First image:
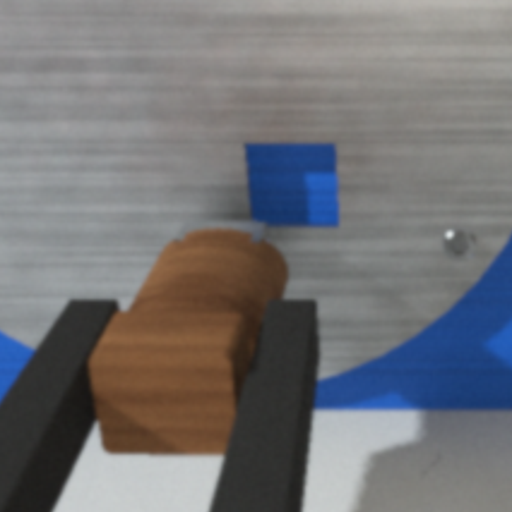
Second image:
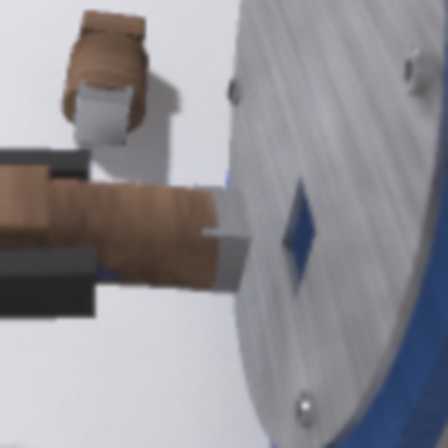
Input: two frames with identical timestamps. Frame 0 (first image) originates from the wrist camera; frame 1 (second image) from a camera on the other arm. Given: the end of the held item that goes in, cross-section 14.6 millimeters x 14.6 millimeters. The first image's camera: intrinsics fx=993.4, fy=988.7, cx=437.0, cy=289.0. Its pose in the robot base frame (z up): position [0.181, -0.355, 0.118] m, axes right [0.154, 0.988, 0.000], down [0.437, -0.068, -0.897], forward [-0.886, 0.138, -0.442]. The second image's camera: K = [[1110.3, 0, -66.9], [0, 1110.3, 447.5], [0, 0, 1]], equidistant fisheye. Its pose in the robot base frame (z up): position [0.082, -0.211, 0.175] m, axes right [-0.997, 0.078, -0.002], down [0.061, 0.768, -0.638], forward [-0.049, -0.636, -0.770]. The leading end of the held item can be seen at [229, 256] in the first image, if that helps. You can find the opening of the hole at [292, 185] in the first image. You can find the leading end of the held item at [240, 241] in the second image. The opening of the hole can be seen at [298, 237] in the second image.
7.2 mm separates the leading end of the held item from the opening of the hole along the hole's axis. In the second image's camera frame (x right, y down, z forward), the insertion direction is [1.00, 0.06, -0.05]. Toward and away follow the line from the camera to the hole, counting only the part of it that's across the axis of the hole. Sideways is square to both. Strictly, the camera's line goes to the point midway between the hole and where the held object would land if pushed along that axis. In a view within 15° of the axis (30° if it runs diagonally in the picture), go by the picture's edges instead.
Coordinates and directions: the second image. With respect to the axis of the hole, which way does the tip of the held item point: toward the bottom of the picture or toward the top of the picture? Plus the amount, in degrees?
Up, 0.7°
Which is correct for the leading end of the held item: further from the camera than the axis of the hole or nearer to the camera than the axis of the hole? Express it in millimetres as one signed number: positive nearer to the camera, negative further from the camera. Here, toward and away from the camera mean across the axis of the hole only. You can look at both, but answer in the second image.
-15.8
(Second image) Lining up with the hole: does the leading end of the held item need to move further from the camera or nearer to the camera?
Nearer
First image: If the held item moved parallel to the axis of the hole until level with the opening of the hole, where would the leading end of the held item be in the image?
[236, 240]
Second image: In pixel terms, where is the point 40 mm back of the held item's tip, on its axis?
[32, 229]
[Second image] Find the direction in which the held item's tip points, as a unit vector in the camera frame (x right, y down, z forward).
[1.00, 0.05, -0.05]
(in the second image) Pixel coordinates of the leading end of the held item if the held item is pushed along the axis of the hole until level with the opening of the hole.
[276, 244]
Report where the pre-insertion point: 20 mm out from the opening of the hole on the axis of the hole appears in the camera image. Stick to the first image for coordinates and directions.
[277, 227]
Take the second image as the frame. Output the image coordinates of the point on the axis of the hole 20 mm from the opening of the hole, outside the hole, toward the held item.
[189, 228]
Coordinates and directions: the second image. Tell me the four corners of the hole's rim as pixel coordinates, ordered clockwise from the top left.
[300, 173], [316, 231], [295, 303], [281, 243]
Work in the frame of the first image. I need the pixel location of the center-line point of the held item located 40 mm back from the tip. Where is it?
[181, 369]
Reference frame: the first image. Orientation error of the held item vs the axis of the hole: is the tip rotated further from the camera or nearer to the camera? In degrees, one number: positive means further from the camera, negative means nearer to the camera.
-0.2
